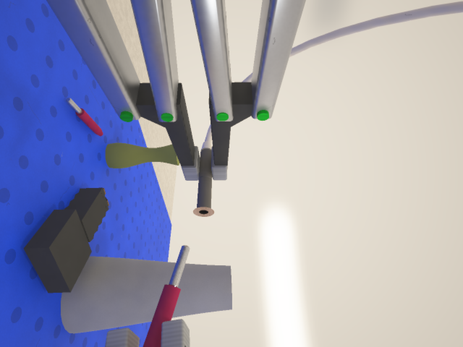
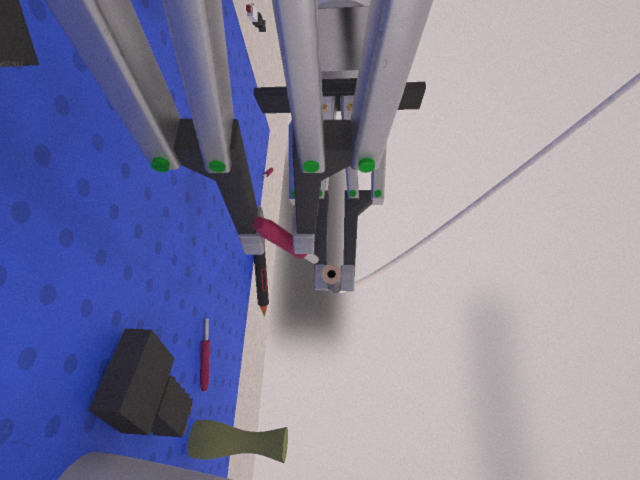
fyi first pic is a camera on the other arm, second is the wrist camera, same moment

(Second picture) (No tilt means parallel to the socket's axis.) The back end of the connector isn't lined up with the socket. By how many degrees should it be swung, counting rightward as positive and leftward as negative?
+14°
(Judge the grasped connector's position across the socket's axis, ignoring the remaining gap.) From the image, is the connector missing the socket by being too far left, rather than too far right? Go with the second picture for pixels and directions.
Yes
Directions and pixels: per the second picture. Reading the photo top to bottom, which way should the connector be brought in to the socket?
Toward the bottom
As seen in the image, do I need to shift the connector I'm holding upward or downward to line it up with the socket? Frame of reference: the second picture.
downward
